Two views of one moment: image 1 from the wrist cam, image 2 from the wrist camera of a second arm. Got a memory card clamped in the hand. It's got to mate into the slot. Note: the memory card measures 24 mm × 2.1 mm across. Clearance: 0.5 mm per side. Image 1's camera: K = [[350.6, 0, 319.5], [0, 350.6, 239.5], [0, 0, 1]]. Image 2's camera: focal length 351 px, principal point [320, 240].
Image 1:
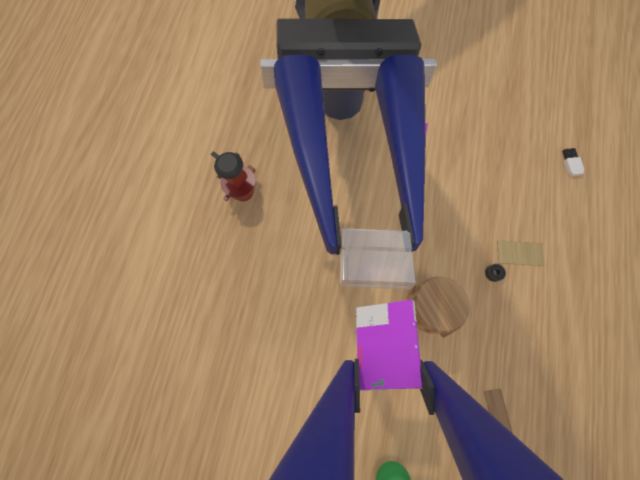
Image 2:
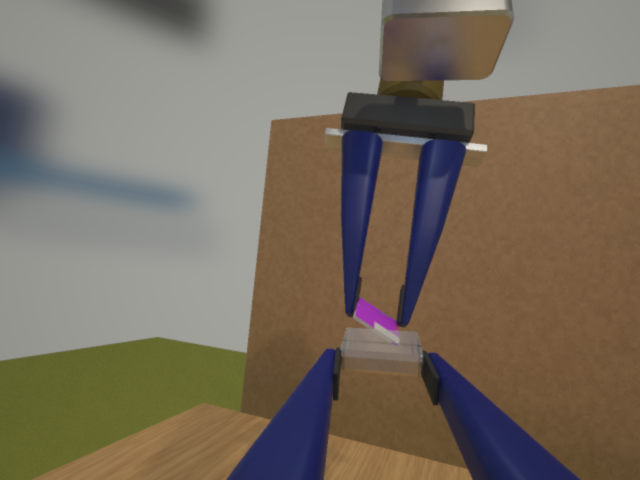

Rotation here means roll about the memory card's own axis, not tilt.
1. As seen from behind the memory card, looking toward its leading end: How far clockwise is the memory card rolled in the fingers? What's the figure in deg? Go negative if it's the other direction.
-24
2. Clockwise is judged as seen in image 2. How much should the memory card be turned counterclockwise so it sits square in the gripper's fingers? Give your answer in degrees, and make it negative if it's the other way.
24
